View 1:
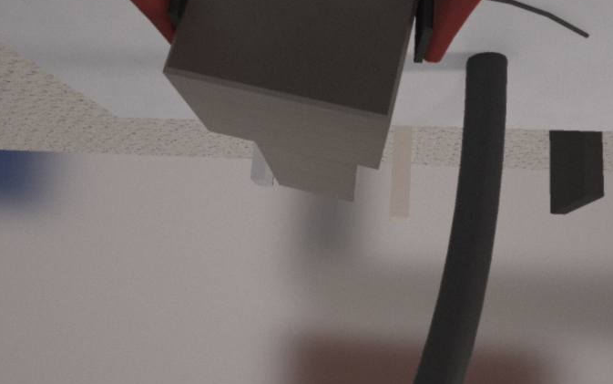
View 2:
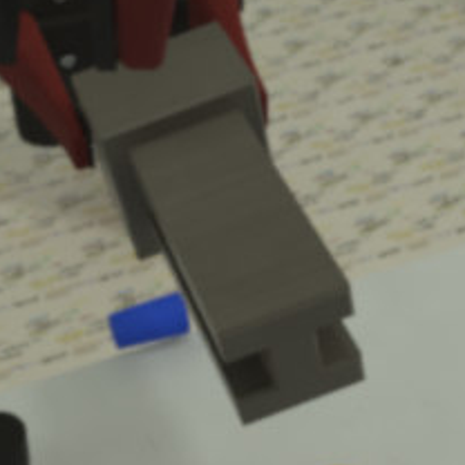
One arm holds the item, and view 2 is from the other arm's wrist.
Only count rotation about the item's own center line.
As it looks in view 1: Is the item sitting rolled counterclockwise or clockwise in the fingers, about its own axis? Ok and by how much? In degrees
Clockwise, 10°
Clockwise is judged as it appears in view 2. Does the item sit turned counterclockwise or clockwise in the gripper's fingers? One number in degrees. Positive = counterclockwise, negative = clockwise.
10
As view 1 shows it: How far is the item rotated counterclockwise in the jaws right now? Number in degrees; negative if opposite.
-10
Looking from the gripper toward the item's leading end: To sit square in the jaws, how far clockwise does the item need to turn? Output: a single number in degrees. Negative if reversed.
-10
